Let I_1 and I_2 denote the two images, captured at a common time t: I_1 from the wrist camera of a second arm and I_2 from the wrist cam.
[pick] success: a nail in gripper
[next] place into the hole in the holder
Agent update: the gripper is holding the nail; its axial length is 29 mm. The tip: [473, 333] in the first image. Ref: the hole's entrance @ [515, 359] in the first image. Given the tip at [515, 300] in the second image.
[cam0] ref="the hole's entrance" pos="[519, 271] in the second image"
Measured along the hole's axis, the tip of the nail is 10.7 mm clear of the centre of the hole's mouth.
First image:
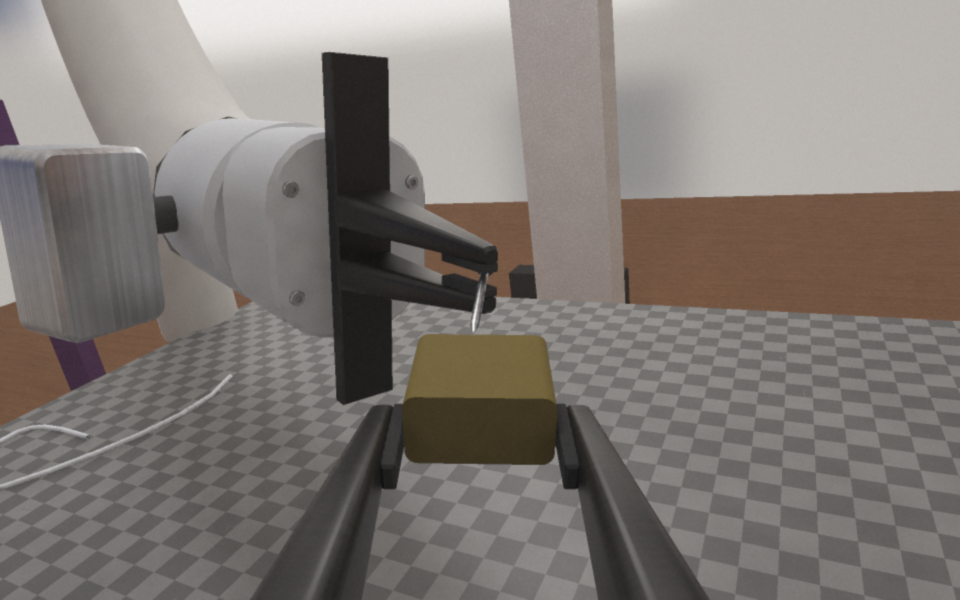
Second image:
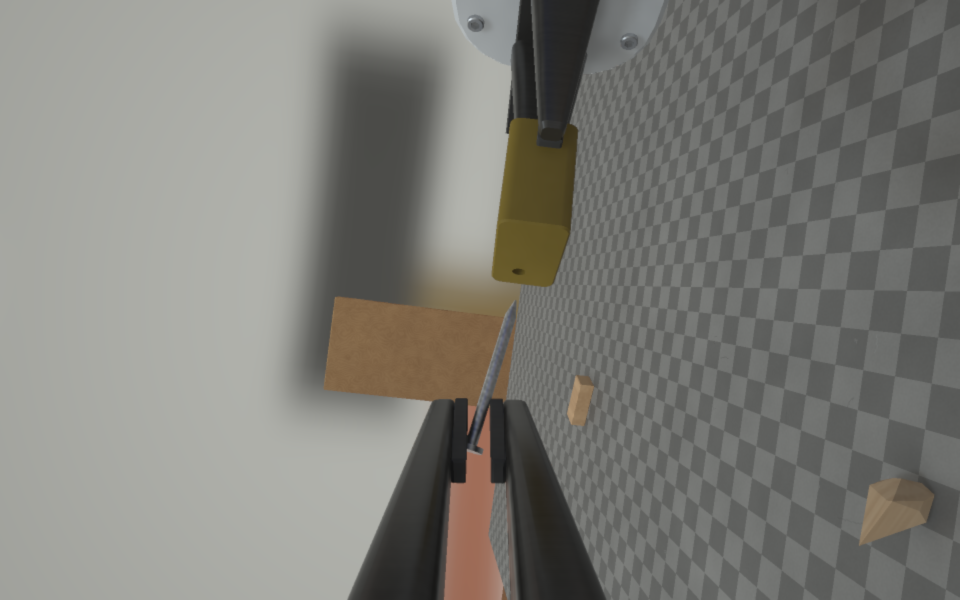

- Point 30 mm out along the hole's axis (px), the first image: [511, 300]
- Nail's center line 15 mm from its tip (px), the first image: [479, 296]
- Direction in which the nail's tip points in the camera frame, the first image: [-0.10, 0.55, -0.83]
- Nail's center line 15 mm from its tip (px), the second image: [492, 374]
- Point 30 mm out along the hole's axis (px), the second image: [503, 410]
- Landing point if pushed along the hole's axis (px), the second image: [520, 251]
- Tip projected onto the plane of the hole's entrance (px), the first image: [471, 356]
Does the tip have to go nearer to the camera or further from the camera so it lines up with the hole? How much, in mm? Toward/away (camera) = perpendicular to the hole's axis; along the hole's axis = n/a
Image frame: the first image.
0.5 mm further
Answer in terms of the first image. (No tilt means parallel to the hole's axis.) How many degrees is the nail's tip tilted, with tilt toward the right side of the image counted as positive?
-5°
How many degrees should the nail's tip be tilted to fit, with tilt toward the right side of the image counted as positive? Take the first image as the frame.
5°
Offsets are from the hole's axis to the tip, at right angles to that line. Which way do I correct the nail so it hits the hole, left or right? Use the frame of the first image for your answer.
right
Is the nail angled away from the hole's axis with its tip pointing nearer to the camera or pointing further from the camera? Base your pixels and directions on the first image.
Further
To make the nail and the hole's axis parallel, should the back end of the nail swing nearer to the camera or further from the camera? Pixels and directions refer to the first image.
Further
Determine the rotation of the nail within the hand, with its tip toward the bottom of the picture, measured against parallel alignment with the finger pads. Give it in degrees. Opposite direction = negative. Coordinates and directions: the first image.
17
